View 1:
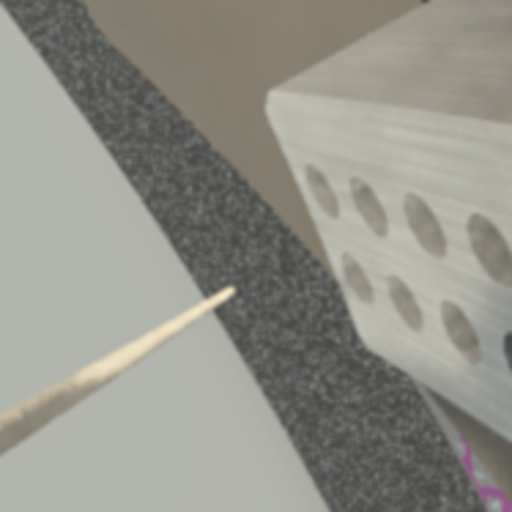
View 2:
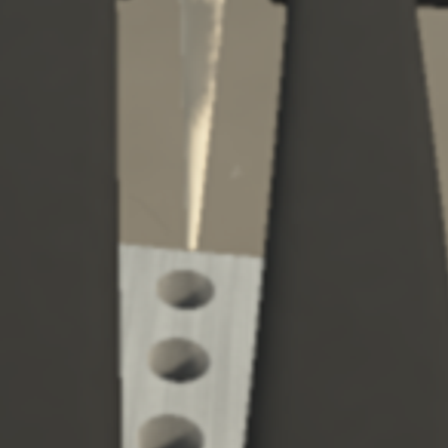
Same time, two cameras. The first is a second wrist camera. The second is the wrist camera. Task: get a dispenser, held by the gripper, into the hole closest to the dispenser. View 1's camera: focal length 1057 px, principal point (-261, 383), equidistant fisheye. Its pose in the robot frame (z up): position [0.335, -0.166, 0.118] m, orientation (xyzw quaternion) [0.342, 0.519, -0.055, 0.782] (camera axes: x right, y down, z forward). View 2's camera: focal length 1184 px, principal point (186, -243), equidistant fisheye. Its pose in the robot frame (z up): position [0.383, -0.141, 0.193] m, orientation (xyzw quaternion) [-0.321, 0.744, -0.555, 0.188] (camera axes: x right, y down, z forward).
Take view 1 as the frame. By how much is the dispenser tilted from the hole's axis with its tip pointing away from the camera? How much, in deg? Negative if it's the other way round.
-1
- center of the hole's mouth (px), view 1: (369, 207)
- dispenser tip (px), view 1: (232, 289)
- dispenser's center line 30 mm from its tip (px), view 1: (44, 407)
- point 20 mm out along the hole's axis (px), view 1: (252, 276)
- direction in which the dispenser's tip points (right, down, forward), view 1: [0.82, -0.52, -0.24]
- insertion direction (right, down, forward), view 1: [0.85, -0.48, -0.23]
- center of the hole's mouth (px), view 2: (178, 360)
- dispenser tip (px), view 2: (191, 247)
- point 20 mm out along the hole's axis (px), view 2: (189, 262)
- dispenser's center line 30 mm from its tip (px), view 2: (199, 60)
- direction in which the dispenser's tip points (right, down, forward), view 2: [-0.03, 0.95, 0.31]
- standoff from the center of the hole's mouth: 23.5 mm
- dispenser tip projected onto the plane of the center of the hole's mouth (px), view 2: (178, 364)
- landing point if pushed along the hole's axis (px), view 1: (371, 207)

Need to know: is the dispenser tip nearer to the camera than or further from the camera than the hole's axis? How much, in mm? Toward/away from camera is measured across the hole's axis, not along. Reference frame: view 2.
nearer, 0.8 mm

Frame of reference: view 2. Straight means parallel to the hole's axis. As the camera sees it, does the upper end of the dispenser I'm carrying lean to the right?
No
